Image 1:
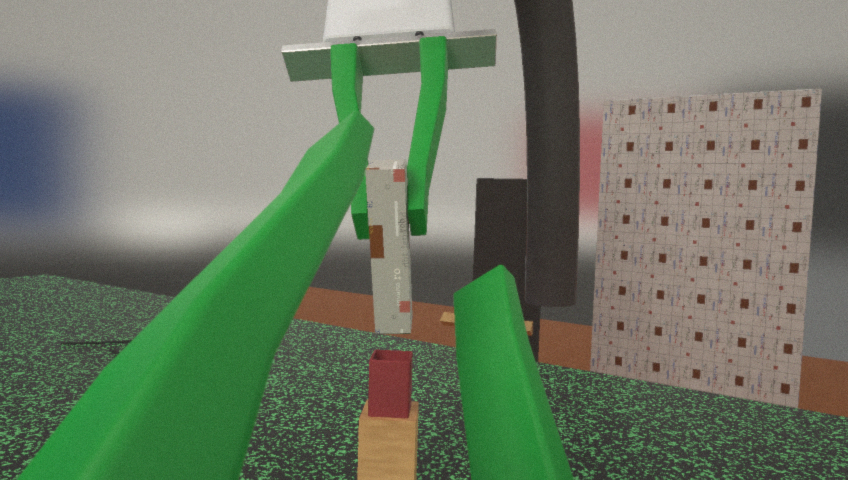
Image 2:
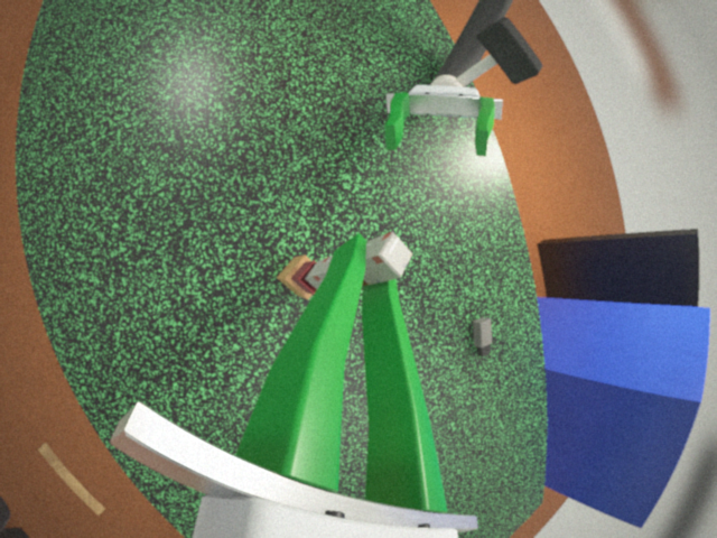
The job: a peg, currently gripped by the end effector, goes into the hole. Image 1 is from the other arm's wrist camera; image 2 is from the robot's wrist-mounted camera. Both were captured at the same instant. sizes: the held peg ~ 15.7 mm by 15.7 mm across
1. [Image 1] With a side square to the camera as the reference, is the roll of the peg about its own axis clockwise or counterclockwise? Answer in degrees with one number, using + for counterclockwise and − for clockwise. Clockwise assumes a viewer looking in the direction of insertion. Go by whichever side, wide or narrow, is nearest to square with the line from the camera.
-6
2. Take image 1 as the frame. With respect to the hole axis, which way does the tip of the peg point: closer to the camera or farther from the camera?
Farther
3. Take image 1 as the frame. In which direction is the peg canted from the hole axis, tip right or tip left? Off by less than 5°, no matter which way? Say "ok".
ok
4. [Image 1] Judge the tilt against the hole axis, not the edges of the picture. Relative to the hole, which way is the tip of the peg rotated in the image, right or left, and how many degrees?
Right, 4 degrees
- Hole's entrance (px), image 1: (391, 355)
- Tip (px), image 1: (394, 326)
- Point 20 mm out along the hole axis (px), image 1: (392, 312)
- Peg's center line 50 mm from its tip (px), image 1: (389, 222)
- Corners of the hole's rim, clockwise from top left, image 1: (376, 350), (410, 351), (407, 361), (372, 359)
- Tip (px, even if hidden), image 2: (319, 277)
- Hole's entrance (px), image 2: (315, 278)
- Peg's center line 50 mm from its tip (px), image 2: (364, 264)
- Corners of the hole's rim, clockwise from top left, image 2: (314, 262), (330, 277), (316, 294), (299, 279)
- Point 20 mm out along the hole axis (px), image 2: (323, 279)
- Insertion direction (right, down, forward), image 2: [-0.43, 0.00, 0.90]
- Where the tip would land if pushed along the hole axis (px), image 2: (314, 277)
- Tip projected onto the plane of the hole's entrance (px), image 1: (393, 355)
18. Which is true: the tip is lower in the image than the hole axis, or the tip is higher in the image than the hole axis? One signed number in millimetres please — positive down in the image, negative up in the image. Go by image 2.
-0.6
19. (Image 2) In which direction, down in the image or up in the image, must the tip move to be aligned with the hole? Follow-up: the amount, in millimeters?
Down, 0.6 mm
